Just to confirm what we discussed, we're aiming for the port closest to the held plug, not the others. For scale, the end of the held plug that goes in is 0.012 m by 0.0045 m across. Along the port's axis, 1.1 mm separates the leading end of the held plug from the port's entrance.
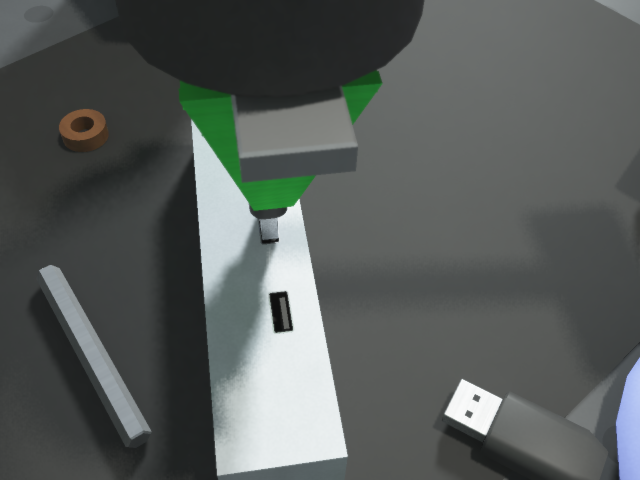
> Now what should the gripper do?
It's lined up and straight, so slide it straight in.
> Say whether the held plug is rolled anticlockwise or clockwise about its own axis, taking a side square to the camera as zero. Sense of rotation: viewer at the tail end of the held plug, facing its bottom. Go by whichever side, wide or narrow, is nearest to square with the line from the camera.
Anticlockwise
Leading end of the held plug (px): (268, 223)
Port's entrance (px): (268, 225)
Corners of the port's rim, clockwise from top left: (257, 210), (274, 208), (279, 241), (262, 243)
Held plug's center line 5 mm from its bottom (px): (267, 211)
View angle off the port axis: 39 deg
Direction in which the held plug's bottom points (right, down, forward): [-0.02, 0.62, 0.79]
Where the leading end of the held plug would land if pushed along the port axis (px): (268, 225)
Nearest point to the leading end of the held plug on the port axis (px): (268, 223)
